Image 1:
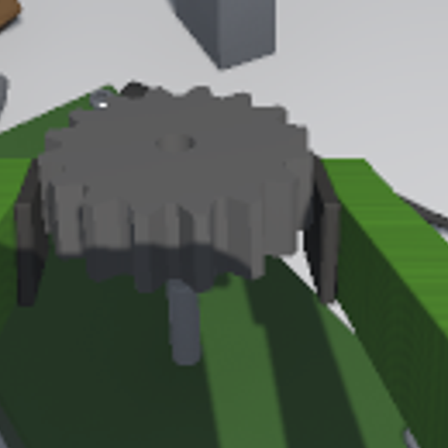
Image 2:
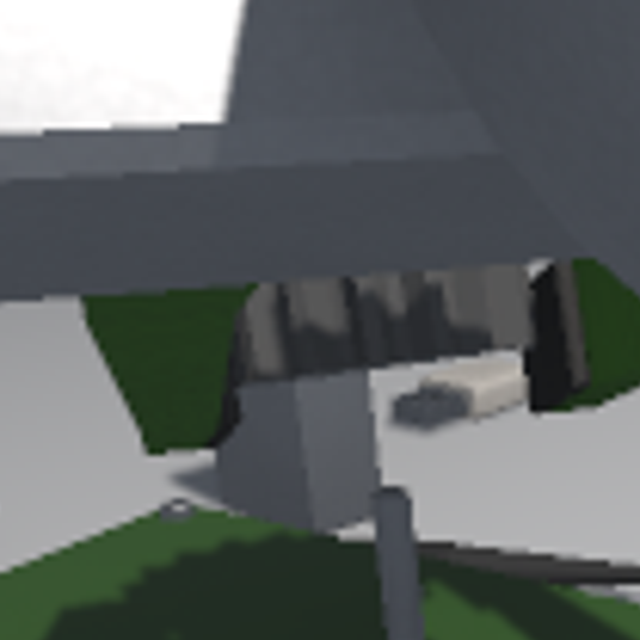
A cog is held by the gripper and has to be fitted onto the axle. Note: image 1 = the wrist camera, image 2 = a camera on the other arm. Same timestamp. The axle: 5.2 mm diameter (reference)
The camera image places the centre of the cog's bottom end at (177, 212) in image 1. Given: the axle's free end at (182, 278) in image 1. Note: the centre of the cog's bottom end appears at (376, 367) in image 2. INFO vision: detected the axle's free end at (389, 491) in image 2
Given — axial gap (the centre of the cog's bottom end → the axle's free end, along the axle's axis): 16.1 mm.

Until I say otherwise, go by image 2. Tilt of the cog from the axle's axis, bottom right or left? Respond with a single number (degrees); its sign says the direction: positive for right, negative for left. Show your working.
Bottom at (376, 367)
10 mm back along its center line: (362, 284)
If it were straight, that would be at (367, 285)
The difference has a component of 4.5 px left
At about 8.16 px/mm, that's 4.5 / 8.16 = 0.6 mm
Its rear end leans asin(0.6 / 10) = 3° that way, so its bottom points right
=> 3
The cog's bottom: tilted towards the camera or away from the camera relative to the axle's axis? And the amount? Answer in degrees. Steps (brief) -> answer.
If it were straight, the cog would be seen about 76° from end-on
It's seen about 91° from end-on
Its rear end leans 91 - 76 = 15° away from the camera, so its bottom points towards the camera
=> towards, 15 degrees
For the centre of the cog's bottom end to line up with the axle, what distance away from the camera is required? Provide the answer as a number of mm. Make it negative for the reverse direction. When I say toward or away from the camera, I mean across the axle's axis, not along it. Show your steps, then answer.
Image 2: bottom at (376, 367), axle at (389, 491)
Image 1: bottom at (177, 212), axle at (182, 278)
Let g be the gap along the axis, d the offset away from image 2's camera, and s the offset to the right in image 2
s ≈ 0.1 mm
In image 2 it looks 15.2 mm out along the axis: 0.95 g + 0.31 d = 15.2
In image 1 it looks 9.9 mm out along the axis: 0.63 g + 0.75 d - 0.21 s = 9.9
Solving: g = 16.1 mm, d = -0.3 mm
=> 0.3
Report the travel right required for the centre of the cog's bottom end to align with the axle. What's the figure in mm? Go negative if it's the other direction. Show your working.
Bottom at (376, 367), axle at (389, 491)
Gap along the axis ≈ 16.1 mm
Pushed straight on, it lands at (390, 491)
Its miss has a component of 0.5 px right
Scale that way ≈ 7.74 px/mm
Offset = 0.5 / 7.74 = 0.1 mm
=> -0.1
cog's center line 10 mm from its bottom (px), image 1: (175, 156)
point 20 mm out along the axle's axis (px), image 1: (176, 194)
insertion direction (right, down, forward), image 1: [0.04, 0.79, 0.61]
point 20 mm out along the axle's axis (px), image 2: (372, 335)
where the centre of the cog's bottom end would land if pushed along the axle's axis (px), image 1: (182, 279)
